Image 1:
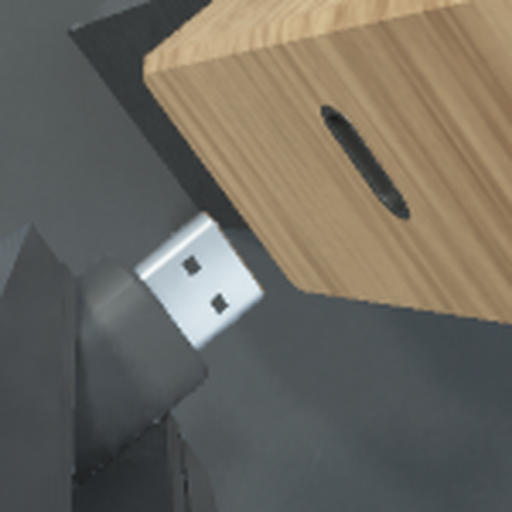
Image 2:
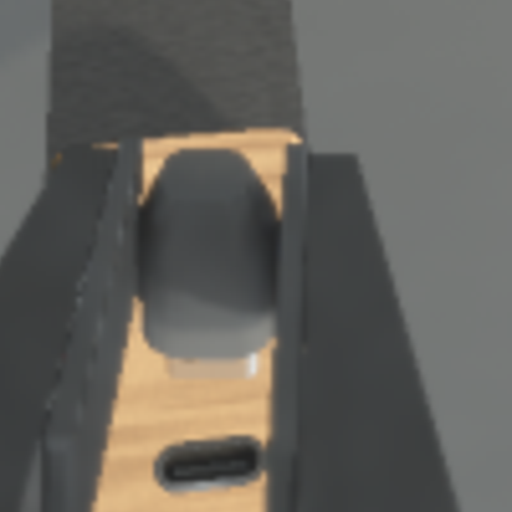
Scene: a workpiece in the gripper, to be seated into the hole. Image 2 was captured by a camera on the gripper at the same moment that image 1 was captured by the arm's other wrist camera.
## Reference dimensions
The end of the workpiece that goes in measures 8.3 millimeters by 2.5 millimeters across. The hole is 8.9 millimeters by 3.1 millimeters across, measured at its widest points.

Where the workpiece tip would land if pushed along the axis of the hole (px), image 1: (346,159)
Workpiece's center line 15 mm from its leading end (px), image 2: (208,260)
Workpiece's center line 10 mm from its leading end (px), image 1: (128,339)
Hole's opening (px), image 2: (210,464)
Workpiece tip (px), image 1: (234,253)
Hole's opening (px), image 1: (366,162)

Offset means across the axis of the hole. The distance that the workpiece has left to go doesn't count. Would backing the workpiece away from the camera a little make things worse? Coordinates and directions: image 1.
Yes

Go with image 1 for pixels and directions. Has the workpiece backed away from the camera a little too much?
Yes
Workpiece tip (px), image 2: (211,367)
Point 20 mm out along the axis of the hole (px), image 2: (207,343)
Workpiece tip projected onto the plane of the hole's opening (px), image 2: (213,431)

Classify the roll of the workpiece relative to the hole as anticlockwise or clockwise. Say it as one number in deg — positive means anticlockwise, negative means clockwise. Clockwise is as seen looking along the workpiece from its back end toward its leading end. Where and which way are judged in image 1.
-7.8

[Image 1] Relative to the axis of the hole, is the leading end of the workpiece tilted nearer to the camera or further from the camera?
Nearer

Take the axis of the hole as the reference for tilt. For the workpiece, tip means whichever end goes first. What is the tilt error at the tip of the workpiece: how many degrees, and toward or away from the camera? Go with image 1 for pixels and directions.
3.7° toward the camera
